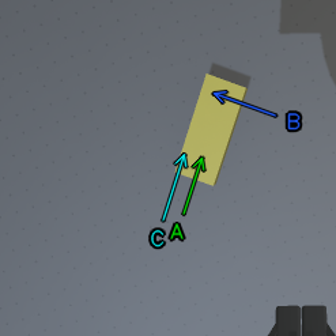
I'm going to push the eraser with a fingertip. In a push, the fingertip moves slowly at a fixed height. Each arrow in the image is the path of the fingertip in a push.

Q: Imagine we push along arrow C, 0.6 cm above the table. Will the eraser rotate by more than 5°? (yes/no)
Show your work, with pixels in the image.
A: The push goes from [163, 220] to [184, 154].
In the image, it goes mostly up.
The center of mass is at [211, 130].
The push's line passes left of the center of mass.
Pushing up, left of the center of mass, turns it clockwise.
Answer: yes
